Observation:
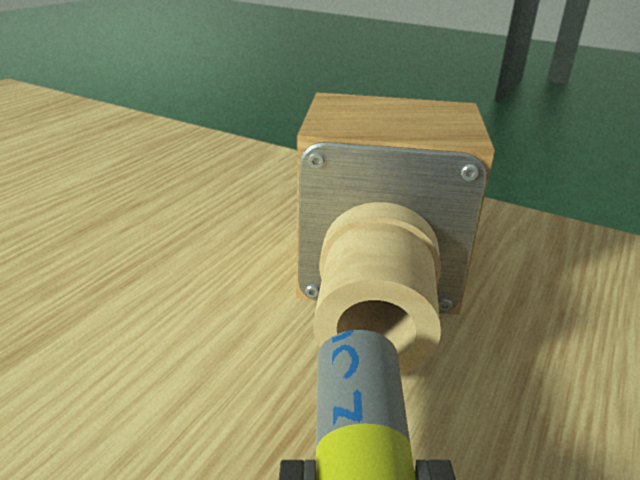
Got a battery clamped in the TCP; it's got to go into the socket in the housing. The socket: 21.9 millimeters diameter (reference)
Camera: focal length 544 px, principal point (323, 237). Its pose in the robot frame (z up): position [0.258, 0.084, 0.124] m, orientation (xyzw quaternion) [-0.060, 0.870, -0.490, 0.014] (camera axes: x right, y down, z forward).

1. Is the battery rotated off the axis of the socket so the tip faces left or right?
Left
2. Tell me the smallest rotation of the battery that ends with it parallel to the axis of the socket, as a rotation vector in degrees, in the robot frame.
[5, 0, -7]
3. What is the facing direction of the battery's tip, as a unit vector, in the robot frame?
[0.12, -0.99, 0.09]
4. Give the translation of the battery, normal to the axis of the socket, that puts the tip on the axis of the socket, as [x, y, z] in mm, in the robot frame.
[-4.5, 0.0, 0.6]
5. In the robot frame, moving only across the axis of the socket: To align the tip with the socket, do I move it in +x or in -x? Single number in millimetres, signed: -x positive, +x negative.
4.5
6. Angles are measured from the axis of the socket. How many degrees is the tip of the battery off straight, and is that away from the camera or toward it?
5°, toward the camera
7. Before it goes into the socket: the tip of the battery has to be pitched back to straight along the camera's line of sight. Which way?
Away from the lens
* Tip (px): (357, 357)
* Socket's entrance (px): (376, 331)
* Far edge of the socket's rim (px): (373, 360)
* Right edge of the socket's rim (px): (415, 335)
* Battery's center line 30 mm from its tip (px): (364, 463)
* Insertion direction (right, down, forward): [0.12, -0.51, 0.85]
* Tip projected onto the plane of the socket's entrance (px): (359, 331)
